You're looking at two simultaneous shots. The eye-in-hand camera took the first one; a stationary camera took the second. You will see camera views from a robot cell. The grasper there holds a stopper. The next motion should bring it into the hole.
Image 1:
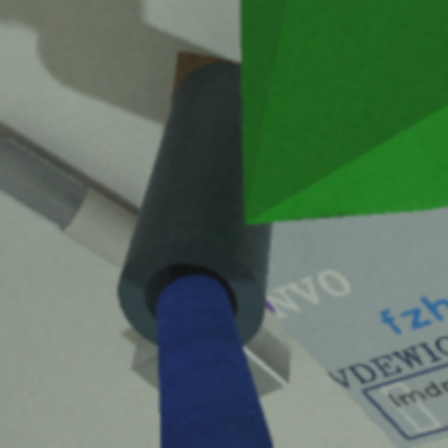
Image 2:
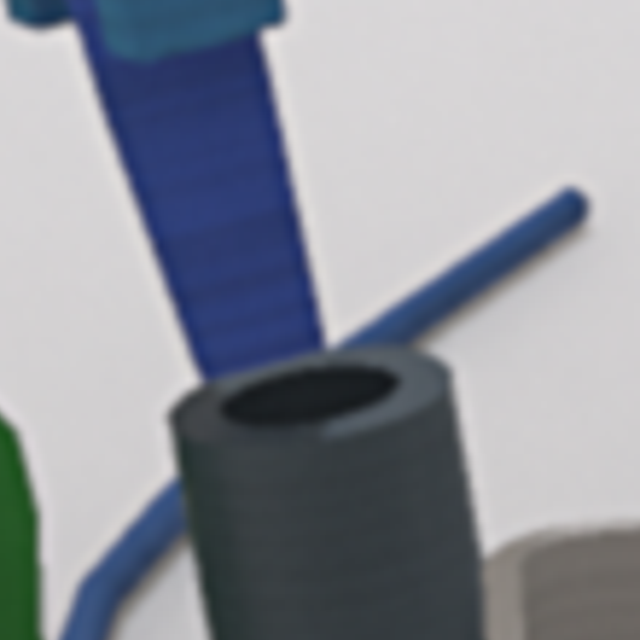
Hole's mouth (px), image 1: (190, 301)
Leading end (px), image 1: (192, 304)
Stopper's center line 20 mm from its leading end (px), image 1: (214, 435)
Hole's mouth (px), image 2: (309, 395)
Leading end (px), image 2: (263, 364)
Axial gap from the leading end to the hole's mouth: 3 mm
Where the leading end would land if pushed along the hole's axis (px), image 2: (270, 402)
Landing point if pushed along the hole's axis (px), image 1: (195, 286)

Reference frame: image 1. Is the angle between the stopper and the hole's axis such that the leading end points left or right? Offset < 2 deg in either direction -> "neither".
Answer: Left

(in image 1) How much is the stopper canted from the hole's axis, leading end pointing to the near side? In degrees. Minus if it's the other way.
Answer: -3.1

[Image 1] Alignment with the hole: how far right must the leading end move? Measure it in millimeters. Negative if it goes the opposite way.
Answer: 0

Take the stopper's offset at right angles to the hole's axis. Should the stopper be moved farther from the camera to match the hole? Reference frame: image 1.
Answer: Yes

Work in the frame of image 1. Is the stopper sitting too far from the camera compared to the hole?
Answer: No
